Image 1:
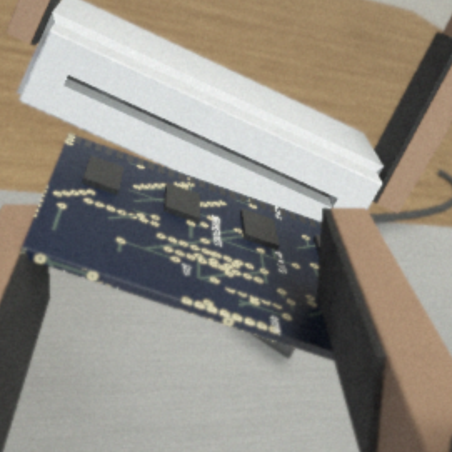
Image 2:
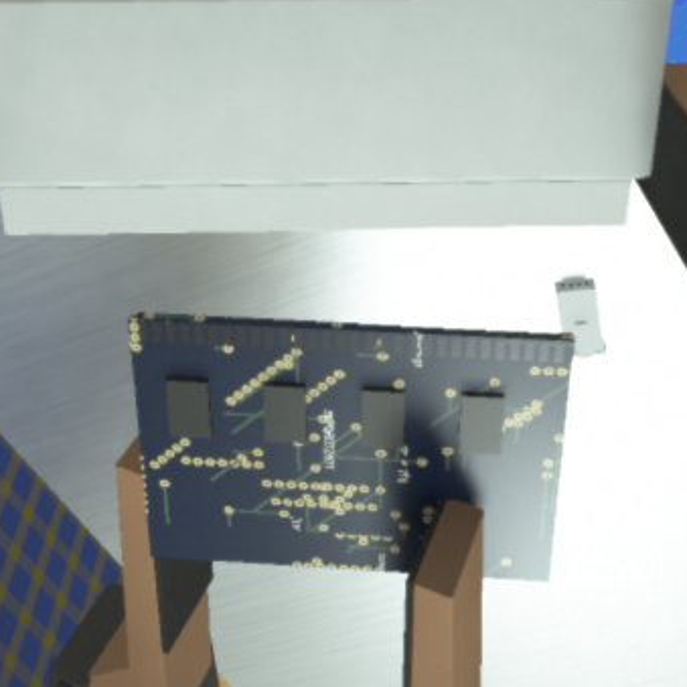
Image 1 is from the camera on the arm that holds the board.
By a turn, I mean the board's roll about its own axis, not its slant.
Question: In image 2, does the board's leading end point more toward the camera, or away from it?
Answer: Toward

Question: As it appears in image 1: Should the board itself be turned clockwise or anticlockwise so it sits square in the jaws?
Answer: Anticlockwise

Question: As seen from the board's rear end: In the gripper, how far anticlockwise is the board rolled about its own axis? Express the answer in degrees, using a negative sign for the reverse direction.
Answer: -20
